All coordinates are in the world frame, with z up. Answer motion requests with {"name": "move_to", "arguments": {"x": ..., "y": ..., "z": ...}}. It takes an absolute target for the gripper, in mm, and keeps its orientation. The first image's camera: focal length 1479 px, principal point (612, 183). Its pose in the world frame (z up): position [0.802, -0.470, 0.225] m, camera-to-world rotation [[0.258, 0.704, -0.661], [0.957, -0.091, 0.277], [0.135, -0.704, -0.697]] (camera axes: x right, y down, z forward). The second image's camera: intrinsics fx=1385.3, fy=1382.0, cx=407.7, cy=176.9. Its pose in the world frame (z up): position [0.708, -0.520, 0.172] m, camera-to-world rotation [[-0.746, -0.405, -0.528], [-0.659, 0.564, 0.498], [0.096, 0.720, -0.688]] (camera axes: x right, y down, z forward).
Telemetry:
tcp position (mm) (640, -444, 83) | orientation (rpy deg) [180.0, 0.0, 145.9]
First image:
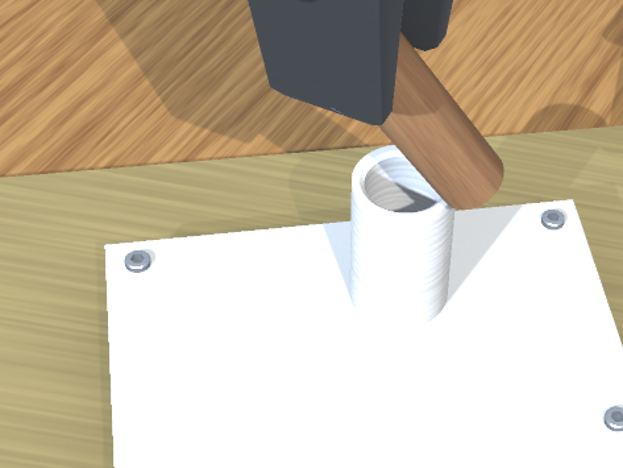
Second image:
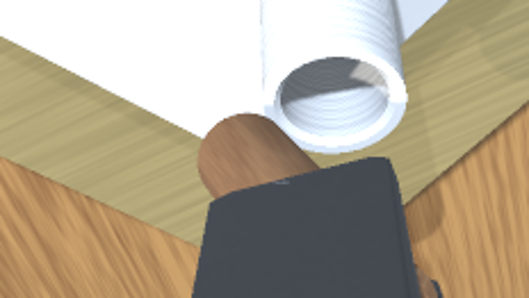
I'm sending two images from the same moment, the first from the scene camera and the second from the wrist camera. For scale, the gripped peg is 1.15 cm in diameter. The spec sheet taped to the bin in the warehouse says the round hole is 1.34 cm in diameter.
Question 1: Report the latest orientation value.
[180.0, 0.0, 145.9]
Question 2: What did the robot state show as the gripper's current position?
(640, -444, 83)
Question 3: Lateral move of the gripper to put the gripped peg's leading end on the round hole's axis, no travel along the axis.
{"name": "move_to", "arguments": {"x": 633, "y": -454, "z": 83}}
